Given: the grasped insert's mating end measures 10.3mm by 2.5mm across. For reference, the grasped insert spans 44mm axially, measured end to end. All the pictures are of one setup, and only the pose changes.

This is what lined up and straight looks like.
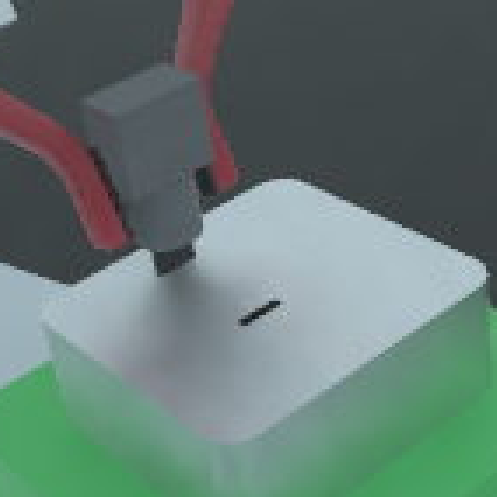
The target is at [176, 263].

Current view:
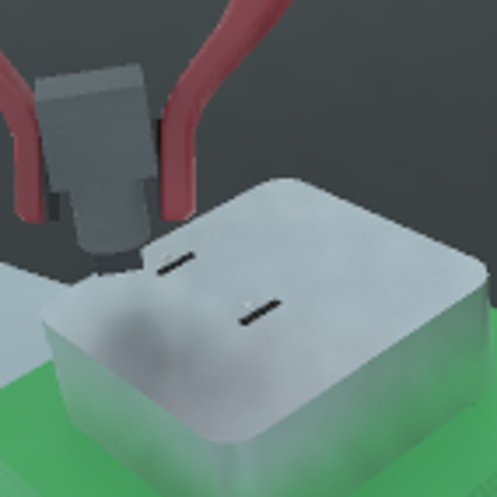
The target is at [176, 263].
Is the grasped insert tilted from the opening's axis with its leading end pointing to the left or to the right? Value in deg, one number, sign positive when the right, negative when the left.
-3

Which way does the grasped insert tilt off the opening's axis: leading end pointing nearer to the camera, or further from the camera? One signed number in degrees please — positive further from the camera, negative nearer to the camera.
-4

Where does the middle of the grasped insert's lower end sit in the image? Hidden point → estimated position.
[120, 270]

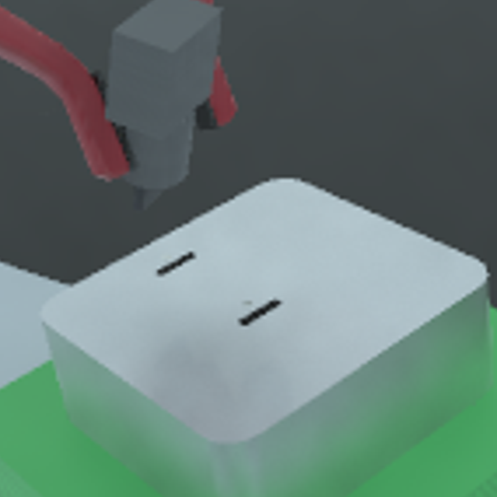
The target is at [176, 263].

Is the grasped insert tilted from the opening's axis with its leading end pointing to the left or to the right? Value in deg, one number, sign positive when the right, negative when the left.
-15

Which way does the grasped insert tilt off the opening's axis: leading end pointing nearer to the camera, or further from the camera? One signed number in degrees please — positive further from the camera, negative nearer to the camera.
+9

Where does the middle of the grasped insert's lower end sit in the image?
[148, 199]

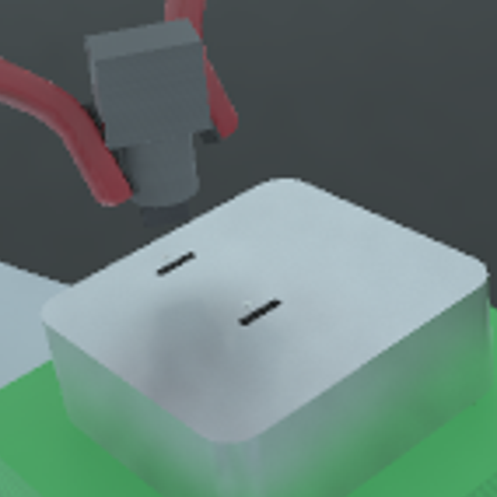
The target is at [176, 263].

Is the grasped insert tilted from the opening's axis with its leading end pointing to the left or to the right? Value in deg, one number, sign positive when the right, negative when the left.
-3

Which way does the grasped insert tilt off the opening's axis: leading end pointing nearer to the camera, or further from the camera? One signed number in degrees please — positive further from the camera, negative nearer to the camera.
+1

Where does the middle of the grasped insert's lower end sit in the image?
[167, 221]

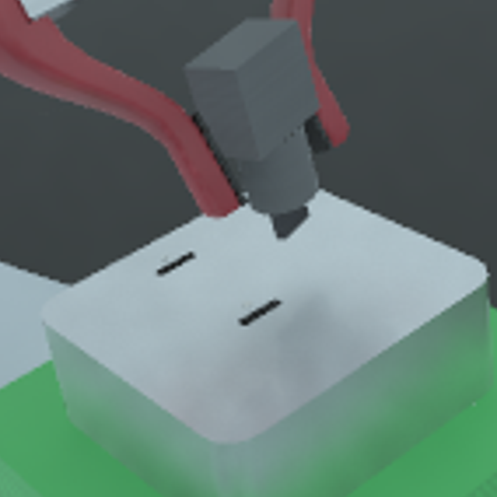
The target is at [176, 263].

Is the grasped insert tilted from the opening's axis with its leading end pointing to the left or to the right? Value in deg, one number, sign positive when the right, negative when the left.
+6

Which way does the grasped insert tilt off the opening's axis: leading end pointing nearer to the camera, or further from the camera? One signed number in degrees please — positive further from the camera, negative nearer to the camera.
-2

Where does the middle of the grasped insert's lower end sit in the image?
[293, 227]

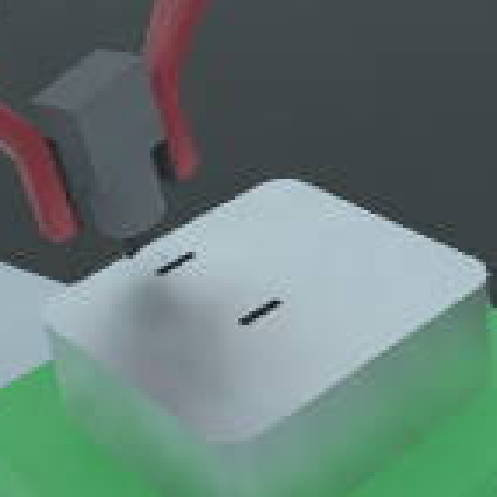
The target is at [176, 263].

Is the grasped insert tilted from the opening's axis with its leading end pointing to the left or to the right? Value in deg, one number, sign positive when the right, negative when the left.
+5

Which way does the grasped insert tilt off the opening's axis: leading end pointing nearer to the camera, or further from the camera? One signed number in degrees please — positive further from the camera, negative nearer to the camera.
+3

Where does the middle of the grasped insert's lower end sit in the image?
[141, 245]
